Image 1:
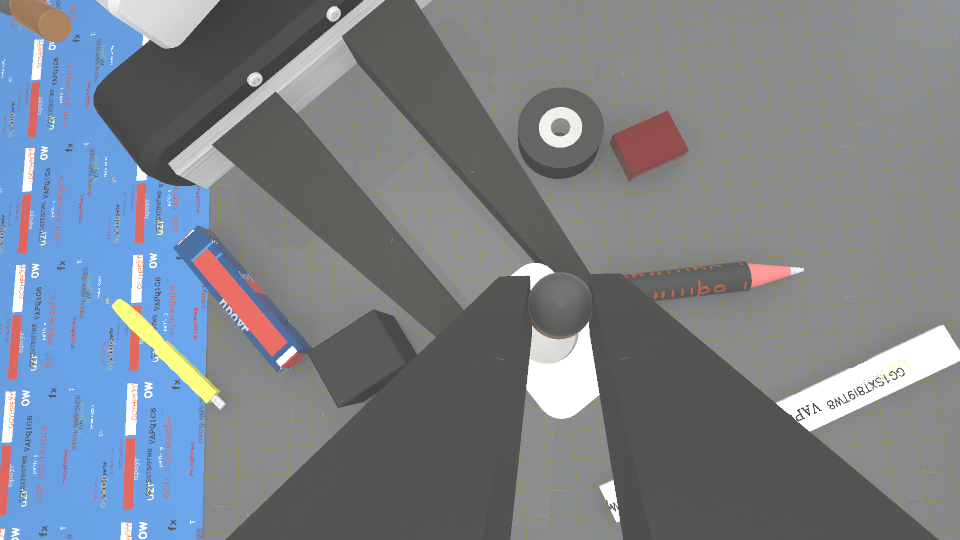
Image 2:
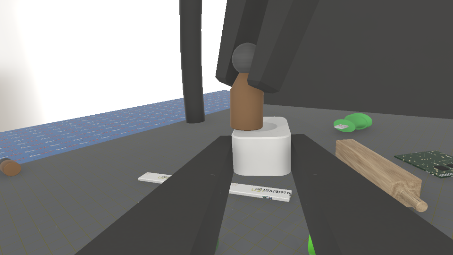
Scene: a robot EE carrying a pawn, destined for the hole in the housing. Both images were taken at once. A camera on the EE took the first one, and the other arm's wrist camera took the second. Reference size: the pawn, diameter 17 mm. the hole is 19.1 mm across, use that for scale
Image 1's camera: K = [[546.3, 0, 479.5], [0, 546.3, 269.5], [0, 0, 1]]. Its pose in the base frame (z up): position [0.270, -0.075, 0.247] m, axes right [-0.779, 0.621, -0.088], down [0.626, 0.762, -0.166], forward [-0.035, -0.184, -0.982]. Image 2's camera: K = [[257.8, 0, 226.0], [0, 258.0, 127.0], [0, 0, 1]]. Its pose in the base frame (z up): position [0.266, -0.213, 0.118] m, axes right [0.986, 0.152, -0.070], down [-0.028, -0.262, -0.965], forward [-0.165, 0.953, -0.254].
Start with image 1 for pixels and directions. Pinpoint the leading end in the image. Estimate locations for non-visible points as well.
(556, 309)

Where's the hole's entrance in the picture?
(546, 331)

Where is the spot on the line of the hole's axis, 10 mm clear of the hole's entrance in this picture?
(547, 329)

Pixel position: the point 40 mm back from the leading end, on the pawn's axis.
(561, 303)

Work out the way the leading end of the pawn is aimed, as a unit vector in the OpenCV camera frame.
[0.11, 0.10, 0.99]

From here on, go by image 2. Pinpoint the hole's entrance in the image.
(259, 126)

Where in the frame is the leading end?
(246, 127)

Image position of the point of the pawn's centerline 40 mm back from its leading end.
(247, 47)

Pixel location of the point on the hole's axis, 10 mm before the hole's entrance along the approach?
(258, 108)

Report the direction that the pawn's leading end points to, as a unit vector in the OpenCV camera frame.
[0.01, 0.97, 0.23]

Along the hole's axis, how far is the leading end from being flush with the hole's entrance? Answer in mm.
0.6 mm

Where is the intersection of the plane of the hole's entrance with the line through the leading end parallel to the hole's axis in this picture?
(246, 128)

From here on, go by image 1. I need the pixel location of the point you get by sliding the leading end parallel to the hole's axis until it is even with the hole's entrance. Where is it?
(556, 309)

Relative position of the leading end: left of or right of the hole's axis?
Right

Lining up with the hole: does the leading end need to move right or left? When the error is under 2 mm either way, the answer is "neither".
Left

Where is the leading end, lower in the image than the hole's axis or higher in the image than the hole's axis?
Higher

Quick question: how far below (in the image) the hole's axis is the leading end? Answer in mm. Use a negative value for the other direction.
-6.5

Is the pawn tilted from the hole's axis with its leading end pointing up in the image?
Yes

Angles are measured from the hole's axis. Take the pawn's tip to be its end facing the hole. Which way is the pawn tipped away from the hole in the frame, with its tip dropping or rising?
rising

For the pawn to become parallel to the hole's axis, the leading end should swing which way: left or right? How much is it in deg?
Left, 1°

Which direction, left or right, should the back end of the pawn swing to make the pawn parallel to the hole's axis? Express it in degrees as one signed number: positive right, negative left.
1

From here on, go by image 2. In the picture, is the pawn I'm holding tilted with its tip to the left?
Yes

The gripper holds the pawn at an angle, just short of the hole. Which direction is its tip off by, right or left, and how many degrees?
Left, 3 degrees
